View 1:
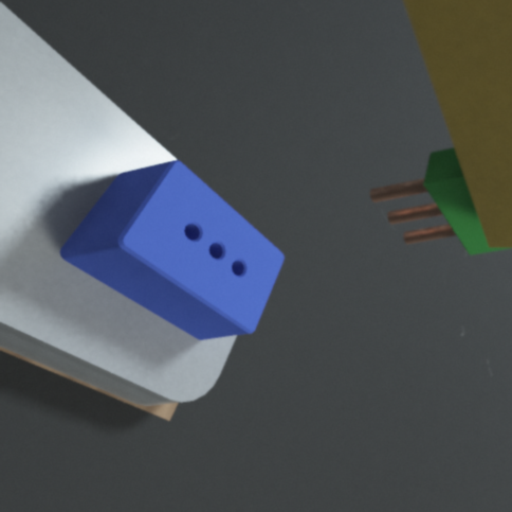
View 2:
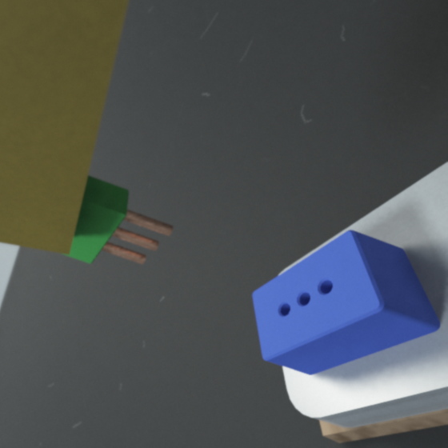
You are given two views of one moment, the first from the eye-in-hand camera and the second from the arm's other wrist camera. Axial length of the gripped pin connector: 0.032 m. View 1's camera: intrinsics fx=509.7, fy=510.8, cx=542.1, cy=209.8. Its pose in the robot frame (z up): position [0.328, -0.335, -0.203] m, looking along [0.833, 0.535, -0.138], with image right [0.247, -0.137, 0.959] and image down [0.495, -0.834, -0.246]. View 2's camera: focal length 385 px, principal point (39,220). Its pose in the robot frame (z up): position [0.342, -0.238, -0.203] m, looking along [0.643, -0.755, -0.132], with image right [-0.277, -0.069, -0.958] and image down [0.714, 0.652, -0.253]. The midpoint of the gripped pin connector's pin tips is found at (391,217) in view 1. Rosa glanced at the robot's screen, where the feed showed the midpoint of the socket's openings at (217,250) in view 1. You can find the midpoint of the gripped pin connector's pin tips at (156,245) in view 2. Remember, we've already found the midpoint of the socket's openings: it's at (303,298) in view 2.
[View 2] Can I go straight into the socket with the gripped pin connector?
Yes. It's lined up and straight, so guide it straight in.
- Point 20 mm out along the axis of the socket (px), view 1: (325,230)
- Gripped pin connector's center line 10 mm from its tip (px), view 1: (452,206)
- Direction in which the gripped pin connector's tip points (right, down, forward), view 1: [-0.96, 0.17, 0.21]
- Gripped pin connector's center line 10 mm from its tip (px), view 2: (107,228)
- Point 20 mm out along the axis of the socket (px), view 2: (210,265)
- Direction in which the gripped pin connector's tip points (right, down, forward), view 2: [0.94, 0.33, 0.07]
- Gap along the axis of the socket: 31 mm
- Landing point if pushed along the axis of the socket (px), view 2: (303,297)
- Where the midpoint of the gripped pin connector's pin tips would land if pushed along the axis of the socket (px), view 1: (216,250)
